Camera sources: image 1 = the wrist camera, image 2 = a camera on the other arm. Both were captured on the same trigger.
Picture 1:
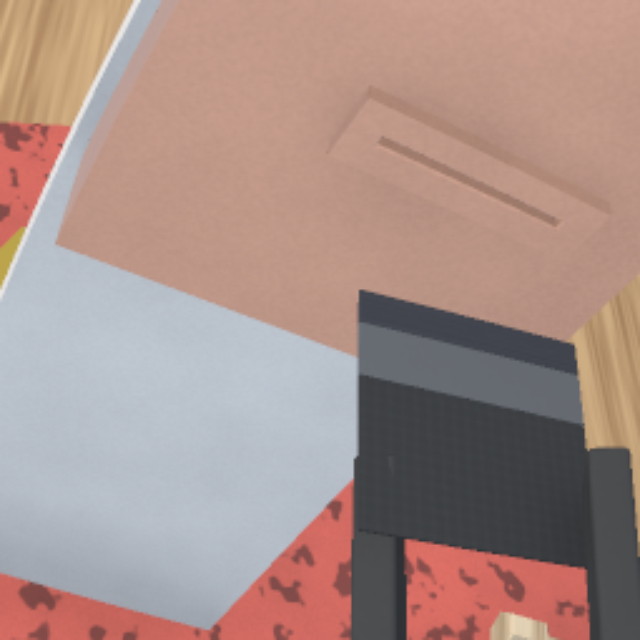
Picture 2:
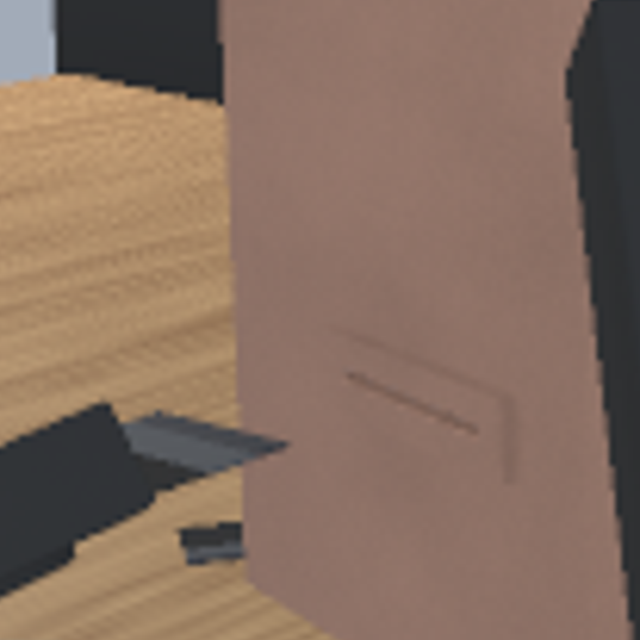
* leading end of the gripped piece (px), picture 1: (470, 318)
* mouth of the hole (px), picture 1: (473, 185)
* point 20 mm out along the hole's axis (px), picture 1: (474, 315)
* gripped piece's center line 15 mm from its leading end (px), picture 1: (477, 446)
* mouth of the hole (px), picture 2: (406, 402)
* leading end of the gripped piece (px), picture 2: (221, 428)
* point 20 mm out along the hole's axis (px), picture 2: (256, 446)
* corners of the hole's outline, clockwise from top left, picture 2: (342, 369), (476, 427), (476, 438), (342, 379)
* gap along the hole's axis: 23 mm
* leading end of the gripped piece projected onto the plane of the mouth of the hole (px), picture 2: (394, 378)
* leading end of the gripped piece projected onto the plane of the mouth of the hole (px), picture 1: (469, 165)

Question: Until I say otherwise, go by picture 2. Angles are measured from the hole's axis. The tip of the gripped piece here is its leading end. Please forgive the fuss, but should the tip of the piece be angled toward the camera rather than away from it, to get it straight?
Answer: Yes

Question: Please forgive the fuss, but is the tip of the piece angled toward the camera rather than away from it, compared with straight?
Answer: No

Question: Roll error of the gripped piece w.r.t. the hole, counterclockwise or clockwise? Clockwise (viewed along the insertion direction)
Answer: counterclockwise

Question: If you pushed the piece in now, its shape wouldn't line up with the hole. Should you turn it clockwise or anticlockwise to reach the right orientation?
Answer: Turn it clockwise.

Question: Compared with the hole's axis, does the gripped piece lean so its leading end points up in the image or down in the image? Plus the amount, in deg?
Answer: 3° up

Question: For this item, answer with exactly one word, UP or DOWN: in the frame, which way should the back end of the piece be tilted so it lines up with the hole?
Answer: UP

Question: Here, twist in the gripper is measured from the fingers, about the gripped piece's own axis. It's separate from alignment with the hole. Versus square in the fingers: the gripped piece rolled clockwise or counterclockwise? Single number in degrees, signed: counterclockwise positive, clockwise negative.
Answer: -27
